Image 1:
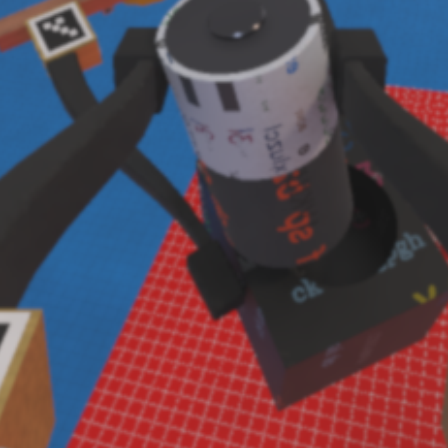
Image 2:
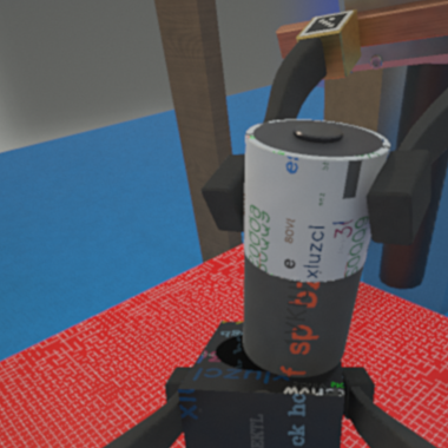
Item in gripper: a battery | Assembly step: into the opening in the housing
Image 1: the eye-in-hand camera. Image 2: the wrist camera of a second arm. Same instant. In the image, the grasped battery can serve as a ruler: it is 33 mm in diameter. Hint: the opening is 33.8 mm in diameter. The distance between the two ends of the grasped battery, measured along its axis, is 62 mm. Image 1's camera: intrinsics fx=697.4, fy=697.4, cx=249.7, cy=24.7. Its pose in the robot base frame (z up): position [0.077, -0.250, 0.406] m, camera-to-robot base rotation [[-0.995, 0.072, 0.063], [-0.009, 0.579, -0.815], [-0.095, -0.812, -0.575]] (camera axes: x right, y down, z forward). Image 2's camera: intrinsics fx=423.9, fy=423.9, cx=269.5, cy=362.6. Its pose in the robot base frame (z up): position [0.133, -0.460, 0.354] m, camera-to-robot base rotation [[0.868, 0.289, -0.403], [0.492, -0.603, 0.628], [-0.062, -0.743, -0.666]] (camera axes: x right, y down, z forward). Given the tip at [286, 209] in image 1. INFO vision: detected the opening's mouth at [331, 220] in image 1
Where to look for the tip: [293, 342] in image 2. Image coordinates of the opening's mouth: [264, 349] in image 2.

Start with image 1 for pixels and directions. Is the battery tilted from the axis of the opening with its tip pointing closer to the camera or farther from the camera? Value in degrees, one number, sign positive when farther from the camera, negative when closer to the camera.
-10

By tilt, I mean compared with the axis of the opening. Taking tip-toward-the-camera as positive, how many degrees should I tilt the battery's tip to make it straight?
-10 degrees

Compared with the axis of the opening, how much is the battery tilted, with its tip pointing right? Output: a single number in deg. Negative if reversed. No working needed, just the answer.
14

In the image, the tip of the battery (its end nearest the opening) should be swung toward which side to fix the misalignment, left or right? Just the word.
left

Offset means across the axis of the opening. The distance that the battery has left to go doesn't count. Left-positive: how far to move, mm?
-11.5 mm

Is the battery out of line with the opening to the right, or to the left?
left

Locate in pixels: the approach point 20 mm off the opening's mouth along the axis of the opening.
[339, 184]

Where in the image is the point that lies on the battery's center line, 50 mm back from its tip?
[247, 62]

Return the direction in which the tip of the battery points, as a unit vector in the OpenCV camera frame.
[0.19, 0.77, 0.61]

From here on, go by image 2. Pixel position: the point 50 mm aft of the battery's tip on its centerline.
[312, 185]

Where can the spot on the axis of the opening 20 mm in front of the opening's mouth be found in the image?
[263, 292]

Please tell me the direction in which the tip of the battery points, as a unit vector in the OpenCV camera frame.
[-0.05, 0.74, 0.67]

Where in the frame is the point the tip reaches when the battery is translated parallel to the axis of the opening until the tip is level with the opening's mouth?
[293, 356]

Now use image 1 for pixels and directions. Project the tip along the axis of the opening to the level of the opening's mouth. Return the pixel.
[286, 217]

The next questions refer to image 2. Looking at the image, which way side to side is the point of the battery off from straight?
Left

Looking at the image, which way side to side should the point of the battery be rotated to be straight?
Right
